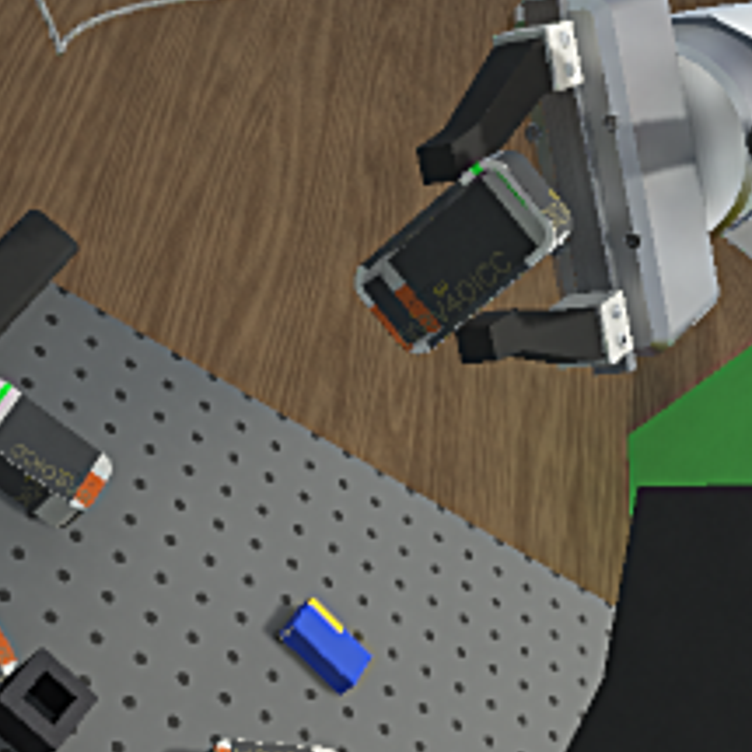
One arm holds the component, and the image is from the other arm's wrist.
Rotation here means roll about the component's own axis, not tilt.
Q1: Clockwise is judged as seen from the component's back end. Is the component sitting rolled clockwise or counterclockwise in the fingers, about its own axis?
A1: clockwise
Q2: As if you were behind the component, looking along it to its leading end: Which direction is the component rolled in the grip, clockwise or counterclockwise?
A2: clockwise
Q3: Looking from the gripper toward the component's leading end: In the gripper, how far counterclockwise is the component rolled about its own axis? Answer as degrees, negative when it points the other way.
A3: -30
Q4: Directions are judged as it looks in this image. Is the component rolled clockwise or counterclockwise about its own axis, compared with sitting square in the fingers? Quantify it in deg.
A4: counterclockwise, 30°
